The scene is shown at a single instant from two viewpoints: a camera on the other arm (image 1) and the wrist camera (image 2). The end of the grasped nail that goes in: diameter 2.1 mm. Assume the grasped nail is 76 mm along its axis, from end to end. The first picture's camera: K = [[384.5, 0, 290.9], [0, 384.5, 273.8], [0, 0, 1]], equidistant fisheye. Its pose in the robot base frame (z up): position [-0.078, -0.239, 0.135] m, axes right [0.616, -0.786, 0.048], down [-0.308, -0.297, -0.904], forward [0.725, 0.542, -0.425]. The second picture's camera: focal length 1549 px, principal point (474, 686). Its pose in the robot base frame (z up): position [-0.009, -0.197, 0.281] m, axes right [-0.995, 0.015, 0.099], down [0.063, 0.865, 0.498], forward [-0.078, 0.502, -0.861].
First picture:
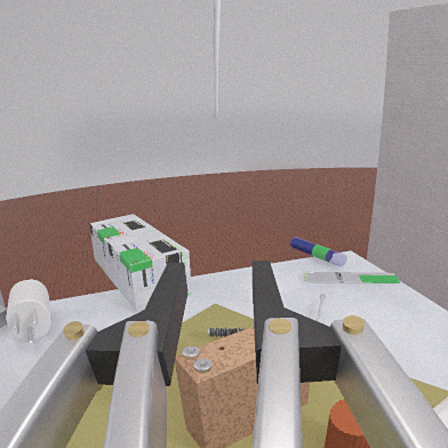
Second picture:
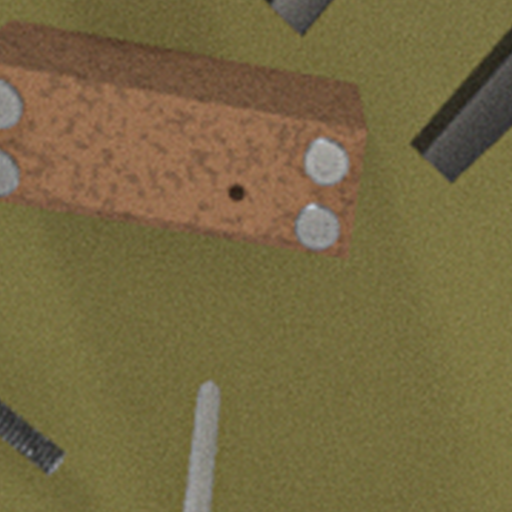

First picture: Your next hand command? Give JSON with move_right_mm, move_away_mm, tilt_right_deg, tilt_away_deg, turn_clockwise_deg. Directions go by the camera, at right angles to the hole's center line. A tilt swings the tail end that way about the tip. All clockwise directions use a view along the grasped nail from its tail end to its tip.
{"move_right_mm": 0.0, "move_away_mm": 0.5, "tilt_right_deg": 1, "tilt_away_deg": -1, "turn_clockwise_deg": 0}
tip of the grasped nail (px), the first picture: (216, 120)
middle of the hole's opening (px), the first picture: (221, 347)
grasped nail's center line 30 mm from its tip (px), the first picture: (216, 27)
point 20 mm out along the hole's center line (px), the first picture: (219, 303)
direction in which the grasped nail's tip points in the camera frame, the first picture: [-0.02, 0.91, 0.42]
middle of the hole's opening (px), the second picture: (236, 194)
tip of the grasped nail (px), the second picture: (210, 381)
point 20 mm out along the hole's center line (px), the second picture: (231, 227)
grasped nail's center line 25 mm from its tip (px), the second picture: (199, 483)
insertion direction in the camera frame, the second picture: [-0.10, -0.50, 0.86]
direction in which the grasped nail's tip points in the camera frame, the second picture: [-0.11, -0.52, 0.85]
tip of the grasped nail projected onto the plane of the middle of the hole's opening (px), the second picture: (238, 191)
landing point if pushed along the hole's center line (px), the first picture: (221, 348)

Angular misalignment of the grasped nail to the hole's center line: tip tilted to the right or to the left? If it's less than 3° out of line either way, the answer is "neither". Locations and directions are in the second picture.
neither
